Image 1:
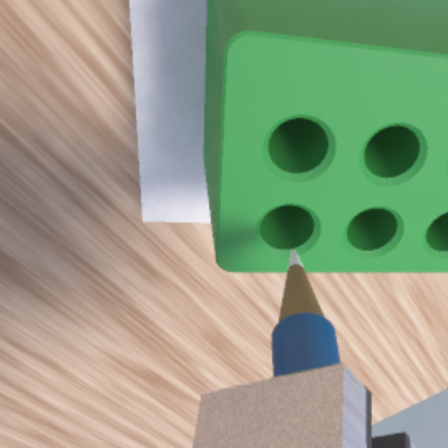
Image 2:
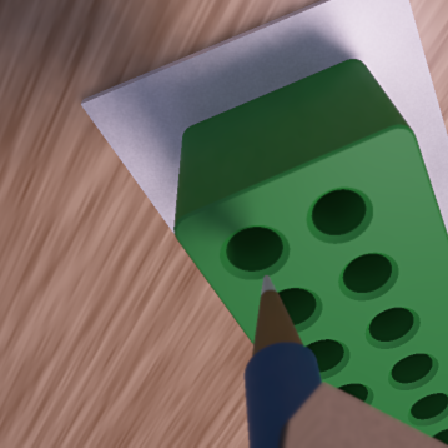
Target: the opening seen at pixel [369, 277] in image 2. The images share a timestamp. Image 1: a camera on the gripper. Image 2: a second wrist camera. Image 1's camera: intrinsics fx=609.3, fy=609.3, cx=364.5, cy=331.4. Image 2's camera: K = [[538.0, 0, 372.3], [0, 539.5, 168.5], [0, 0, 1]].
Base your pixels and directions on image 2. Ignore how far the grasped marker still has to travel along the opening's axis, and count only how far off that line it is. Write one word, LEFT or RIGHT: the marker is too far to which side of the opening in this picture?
LEFT
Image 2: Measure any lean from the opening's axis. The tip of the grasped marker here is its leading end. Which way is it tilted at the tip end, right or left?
left
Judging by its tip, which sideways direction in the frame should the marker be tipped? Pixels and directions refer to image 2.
Right
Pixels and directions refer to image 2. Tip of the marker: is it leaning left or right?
Left.
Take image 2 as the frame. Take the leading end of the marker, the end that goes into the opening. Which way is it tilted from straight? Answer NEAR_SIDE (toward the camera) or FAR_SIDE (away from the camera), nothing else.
FAR_SIDE
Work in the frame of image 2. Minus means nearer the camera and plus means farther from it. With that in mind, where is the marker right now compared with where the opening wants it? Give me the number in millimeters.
-18.9 mm
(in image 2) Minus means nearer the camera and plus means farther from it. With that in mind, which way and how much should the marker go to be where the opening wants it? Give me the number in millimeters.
+18.9 mm
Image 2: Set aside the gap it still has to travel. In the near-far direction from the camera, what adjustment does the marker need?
Move it farther from the camera.
